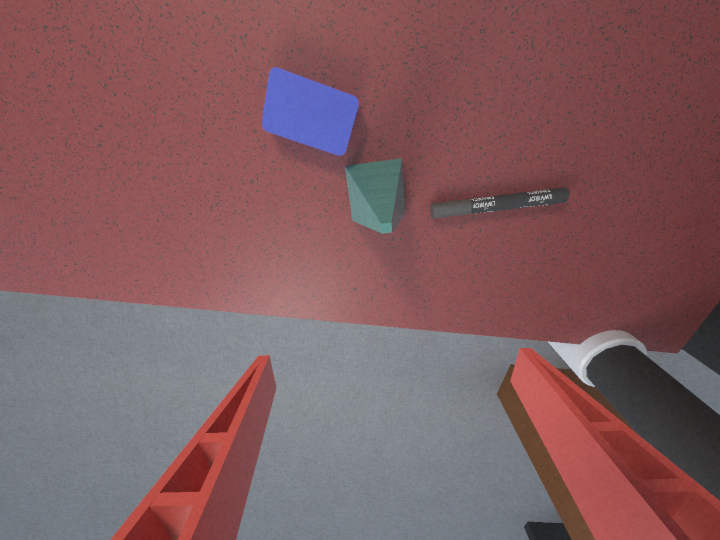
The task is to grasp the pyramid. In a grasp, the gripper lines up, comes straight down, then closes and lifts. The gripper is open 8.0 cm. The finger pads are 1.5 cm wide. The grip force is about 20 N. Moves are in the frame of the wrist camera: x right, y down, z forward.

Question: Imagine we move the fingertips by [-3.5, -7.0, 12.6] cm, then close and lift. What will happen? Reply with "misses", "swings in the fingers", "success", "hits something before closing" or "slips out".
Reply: hits something before closing
